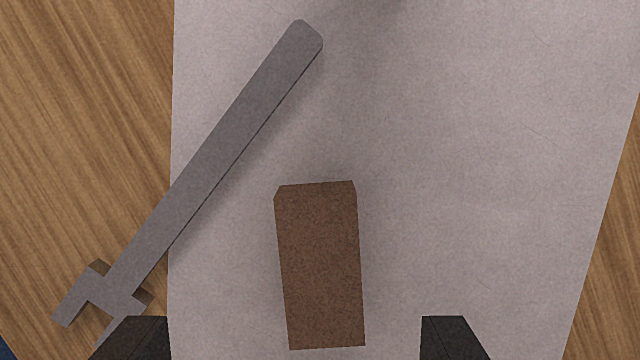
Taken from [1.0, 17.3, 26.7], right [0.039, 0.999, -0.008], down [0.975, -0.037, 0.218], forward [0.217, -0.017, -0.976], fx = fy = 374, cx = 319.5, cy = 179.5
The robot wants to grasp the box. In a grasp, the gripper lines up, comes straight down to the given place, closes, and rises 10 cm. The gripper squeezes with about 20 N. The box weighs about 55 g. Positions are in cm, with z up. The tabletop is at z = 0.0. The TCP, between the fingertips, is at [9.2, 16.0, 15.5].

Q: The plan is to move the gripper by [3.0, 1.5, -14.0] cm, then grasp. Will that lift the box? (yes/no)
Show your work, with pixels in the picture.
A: Open fingertips: [273, 255] and [390, 254]
Their height above the table: 1.5 cm
Way in: clear.
The fingers overlap it by 2.2 cm from their tips.
Width at the pads: 5.3 cm
Once gripped, the pads press on it head-on.
Weight: about 55 g
Center of mass: [321, 263], 0.5 cm horizontally from the middle of where it's gripped
The pads can hold that.
Answer: yes
